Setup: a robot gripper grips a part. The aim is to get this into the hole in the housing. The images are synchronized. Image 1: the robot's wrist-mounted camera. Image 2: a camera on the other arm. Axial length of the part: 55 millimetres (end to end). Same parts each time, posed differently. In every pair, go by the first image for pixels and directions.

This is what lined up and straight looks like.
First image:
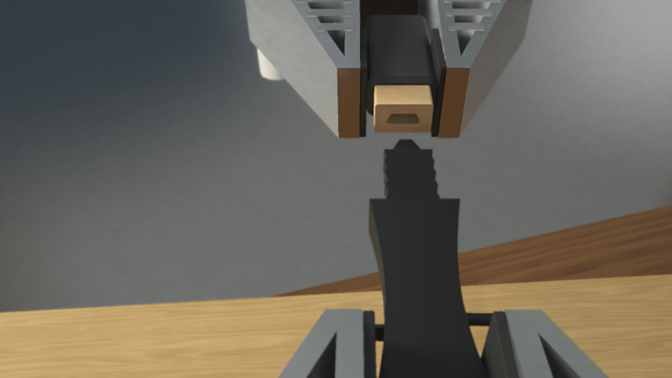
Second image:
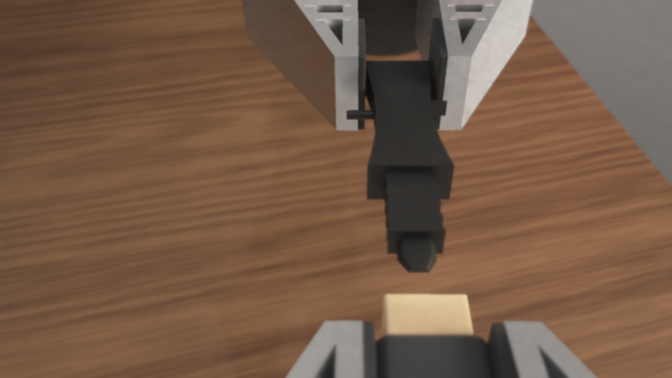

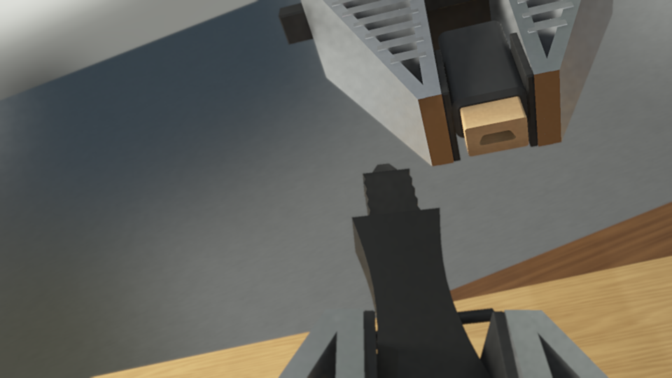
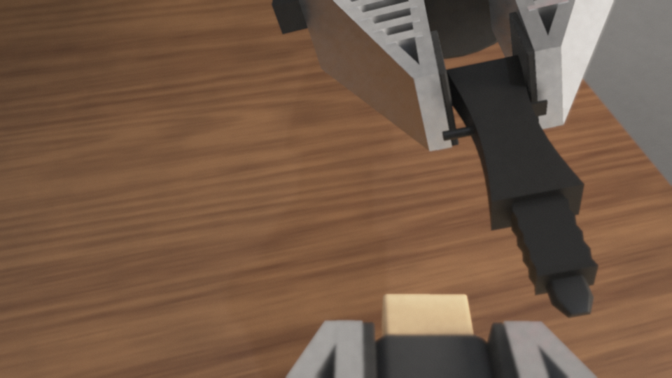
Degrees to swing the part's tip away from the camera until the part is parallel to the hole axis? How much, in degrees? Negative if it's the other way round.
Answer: -6

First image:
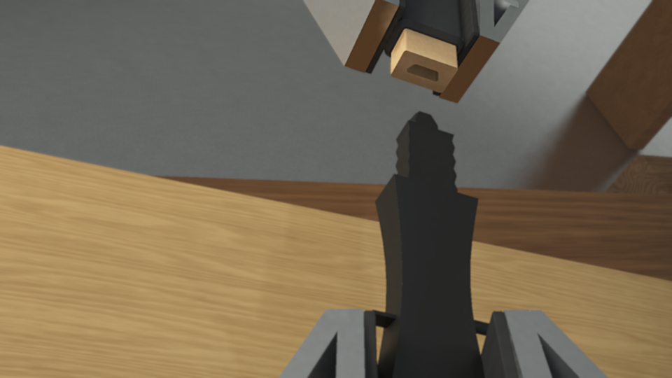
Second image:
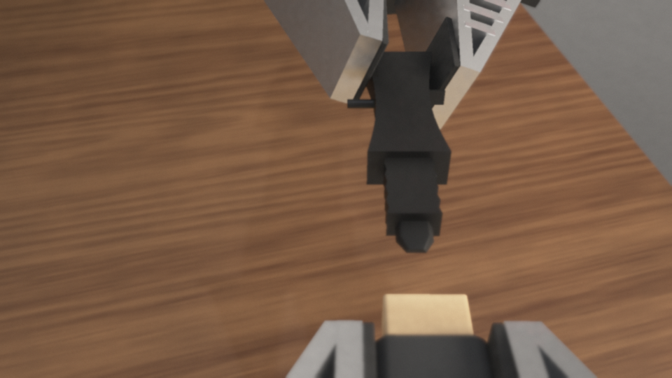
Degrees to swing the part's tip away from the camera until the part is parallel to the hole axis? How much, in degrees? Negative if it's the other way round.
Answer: 0
